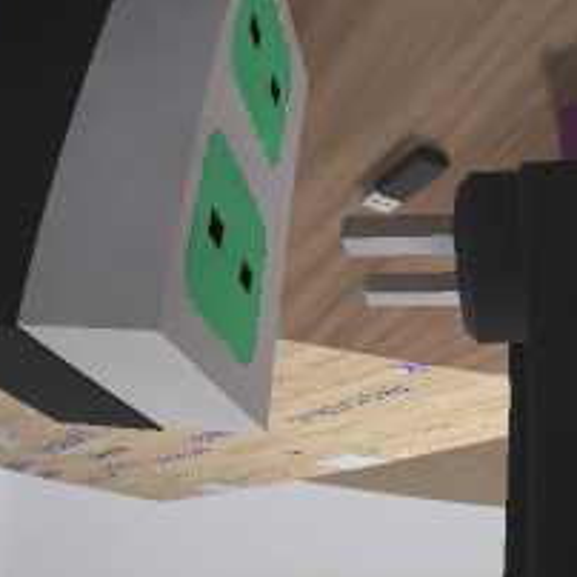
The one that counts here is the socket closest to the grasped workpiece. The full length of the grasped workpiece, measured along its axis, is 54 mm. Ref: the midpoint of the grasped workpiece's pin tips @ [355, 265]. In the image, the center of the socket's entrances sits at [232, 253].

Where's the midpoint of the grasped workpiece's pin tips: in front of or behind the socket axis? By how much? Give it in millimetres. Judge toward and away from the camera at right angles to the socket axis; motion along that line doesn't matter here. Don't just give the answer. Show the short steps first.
Tip at [355, 265], socket at [232, 253]
Gap along the axis ≈ 28.4 mm
Pushed straight in, it lands at [203, 264]
Its miss has a component of 28.7 px toward the viewer
Scale that way ≈ 1.65 px/mm
Offset = 28.7 / 1.65 = 17.4 mm
Final answer: In front, 17.4 mm

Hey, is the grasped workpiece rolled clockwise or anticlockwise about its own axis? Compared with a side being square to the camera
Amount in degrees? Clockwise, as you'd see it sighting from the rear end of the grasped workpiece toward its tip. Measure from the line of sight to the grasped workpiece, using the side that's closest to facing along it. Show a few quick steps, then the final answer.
Across its tip, its midline runs from [354, 275] to [356, 255]
Square to the camera, that would run from [355, 276] to [355, 253]
So it's rolled about 26° clockwise
Final answer: Clockwise, 26 deg
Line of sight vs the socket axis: 72 deg
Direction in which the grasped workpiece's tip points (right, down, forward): [-1.00, 0.03, 0.04]
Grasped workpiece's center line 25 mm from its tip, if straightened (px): [498, 265]
